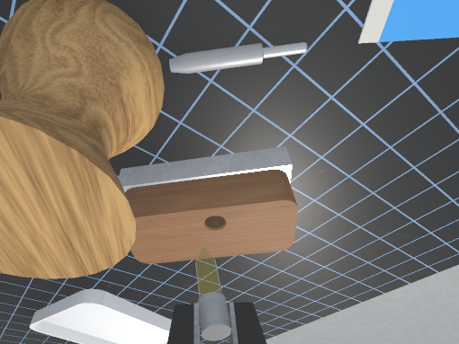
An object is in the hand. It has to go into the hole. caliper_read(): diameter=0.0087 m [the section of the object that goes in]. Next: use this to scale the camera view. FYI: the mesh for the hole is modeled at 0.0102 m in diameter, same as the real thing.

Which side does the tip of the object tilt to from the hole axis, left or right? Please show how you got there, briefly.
Tip at [203, 248]
30 mm back along its center line: [213, 310]
If it were straight, that would be at [205, 317]
The difference has a component of 8.3 px right
At about 2.73 px/mm, that's 8.3 / 2.73 = 3.0 mm
Its back end leans asin(3.0 / 30) = 6° that way, so its tip points left
So: left
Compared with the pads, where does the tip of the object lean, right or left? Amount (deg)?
left, 5°
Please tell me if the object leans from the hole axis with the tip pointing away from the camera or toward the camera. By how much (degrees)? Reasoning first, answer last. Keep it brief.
Tip at [203, 248]
30 mm back along its center line: [213, 310]
If it were straight, that would be at [205, 317]
The difference has a component of 5.2 px toward the camera
At about 1.06 px/mm, that's 5.2 / 1.06 = 4.9 mm
Its back end leans asin(4.9 / 30) = 9° that way, so its tip points away from the camera
So: away, 9°
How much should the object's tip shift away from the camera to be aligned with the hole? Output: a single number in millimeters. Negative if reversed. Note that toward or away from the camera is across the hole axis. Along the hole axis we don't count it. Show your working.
Tip at [203, 248], hole at [215, 223]
Gap along the axis ≈ 18.5 mm
Pushed straight in, it lands at [202, 216]
Its miss has a component of 7.1 px toward the camera
Scale that way ≈ 1.26 px/mm
Offset = 7.1 / 1.26 = 5.6 mm
So: 5.6
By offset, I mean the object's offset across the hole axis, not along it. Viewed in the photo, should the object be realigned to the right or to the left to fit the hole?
Right
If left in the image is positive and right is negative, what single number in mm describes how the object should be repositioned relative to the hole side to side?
-6.0 mm
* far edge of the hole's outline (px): [215, 229]
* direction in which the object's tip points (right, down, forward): [-0.11, -0.59, 0.80]
